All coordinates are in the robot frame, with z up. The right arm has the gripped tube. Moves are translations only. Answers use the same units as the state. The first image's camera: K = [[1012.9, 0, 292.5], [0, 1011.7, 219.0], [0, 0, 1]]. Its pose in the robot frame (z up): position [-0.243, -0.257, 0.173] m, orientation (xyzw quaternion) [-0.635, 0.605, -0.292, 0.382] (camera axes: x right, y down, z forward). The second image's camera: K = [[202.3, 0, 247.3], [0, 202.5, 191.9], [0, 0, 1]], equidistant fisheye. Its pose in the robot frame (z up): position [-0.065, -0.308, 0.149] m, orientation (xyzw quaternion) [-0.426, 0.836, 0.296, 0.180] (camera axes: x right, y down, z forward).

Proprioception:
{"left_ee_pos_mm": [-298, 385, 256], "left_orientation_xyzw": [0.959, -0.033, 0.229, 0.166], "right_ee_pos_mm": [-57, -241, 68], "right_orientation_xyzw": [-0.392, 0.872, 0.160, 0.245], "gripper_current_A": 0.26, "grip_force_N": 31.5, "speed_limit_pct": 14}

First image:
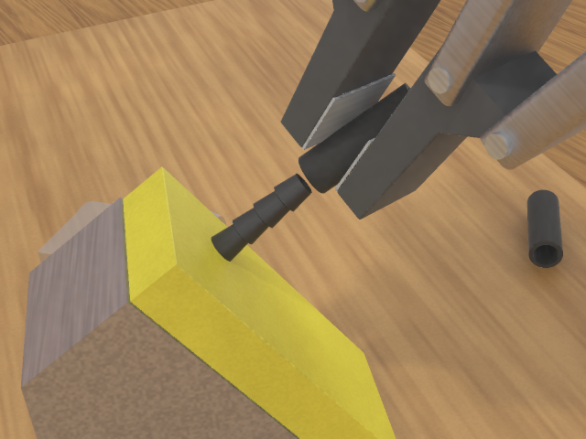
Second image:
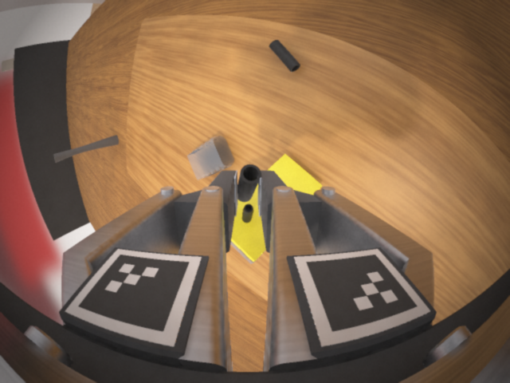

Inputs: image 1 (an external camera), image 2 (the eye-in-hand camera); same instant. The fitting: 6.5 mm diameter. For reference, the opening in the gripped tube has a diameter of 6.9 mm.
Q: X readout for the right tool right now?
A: -57
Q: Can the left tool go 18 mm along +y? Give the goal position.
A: [-298, 403, 256]
